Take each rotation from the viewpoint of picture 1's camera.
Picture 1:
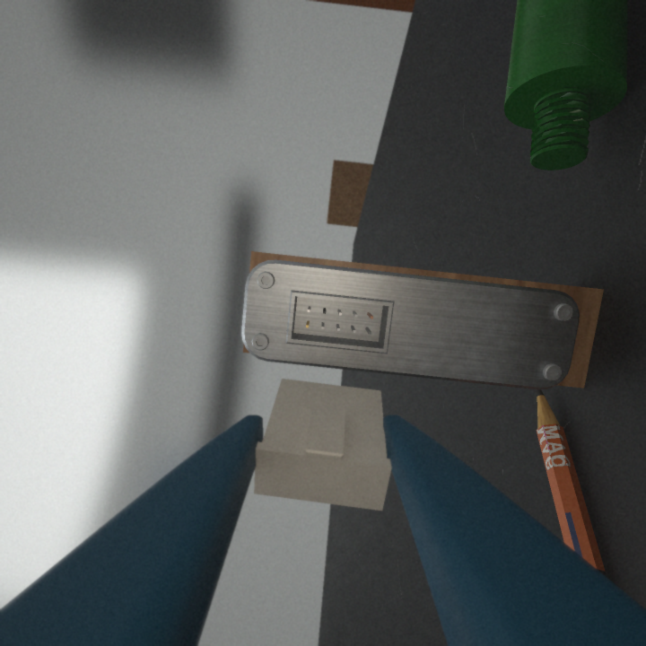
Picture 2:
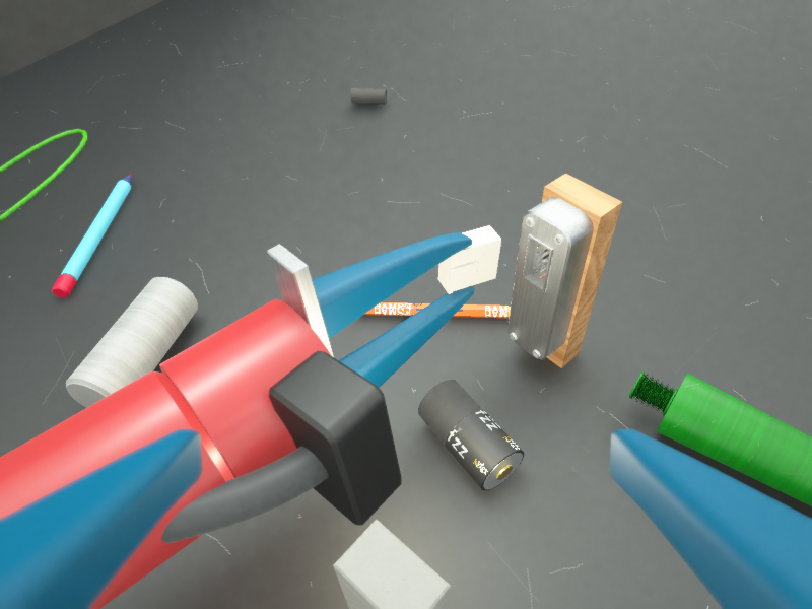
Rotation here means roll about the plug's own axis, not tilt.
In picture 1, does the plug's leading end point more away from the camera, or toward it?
away
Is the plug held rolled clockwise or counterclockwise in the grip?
clockwise
